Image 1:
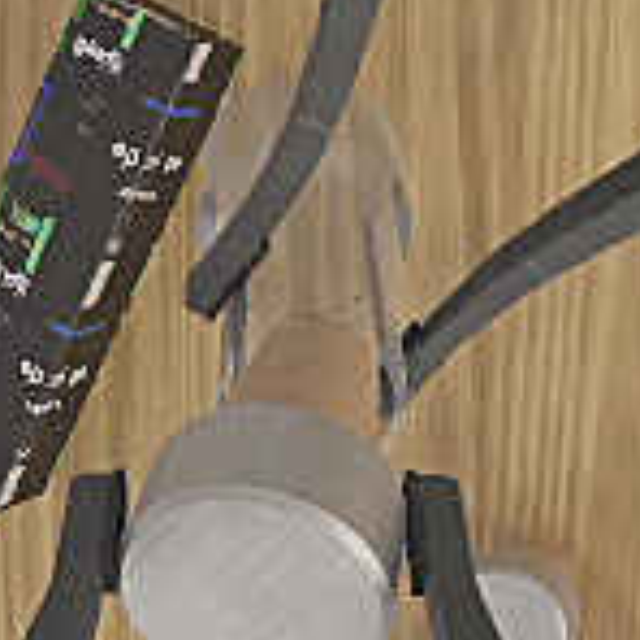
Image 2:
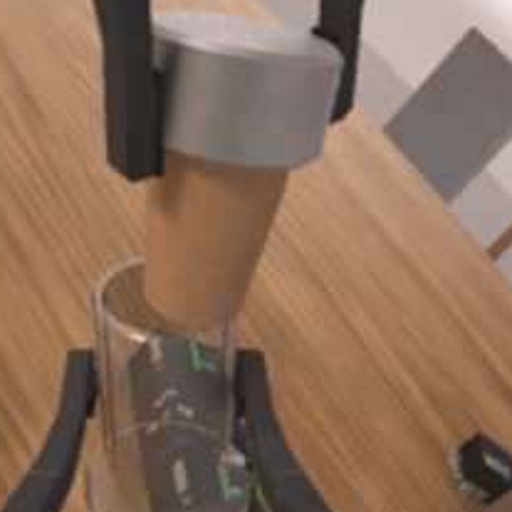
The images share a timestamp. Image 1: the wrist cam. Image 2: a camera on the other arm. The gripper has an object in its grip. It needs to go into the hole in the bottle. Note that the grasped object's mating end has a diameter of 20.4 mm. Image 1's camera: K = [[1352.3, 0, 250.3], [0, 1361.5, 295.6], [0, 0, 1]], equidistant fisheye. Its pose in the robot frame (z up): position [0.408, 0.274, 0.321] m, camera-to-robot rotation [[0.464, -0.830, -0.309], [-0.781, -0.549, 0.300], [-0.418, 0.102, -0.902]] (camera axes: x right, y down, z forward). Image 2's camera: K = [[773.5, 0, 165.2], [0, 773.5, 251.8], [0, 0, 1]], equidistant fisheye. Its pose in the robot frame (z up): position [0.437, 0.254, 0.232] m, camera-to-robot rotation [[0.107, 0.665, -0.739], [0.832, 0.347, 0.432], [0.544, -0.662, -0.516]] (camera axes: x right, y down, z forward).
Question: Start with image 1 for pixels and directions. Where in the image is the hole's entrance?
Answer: (313, 405)

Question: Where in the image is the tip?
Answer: (317, 369)

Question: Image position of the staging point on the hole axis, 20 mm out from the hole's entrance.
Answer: (317, 503)

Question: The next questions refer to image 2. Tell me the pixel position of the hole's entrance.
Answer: (165, 293)

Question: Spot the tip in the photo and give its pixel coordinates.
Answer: (192, 299)

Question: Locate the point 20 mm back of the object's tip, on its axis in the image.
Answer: (215, 181)

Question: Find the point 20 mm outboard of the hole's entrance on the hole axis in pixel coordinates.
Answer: (164, 187)

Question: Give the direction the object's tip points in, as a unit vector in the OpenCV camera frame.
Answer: [-0.15, 0.89, 0.44]

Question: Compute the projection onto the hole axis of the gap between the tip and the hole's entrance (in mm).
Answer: 3.8

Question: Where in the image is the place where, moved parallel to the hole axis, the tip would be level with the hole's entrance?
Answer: (192, 318)

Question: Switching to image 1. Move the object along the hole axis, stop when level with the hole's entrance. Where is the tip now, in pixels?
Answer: (316, 352)

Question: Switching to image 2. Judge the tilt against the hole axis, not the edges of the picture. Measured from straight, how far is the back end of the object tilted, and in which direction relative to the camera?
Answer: 6°, away from the camera

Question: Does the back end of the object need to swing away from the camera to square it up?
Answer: No

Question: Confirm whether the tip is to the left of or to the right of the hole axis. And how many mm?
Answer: 4.4 mm right

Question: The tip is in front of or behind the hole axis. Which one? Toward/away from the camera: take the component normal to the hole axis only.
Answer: In front

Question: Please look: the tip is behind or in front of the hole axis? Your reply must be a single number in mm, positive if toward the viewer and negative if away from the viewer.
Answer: 6.7

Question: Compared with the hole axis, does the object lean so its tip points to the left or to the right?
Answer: Left

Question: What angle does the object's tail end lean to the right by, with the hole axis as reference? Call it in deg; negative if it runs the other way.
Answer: 9
